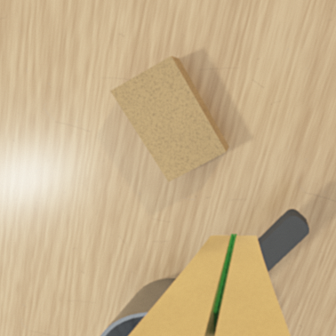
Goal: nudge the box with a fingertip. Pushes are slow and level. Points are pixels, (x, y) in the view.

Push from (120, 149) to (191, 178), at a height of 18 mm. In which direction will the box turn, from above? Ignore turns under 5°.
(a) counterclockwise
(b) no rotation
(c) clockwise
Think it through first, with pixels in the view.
In the view, it goes mostly right.
The center of mass is at (173, 120).
The push's line passes below the center of mass.
Pushing right, below the center of mass, turns it counterclockwise.
Answer: a
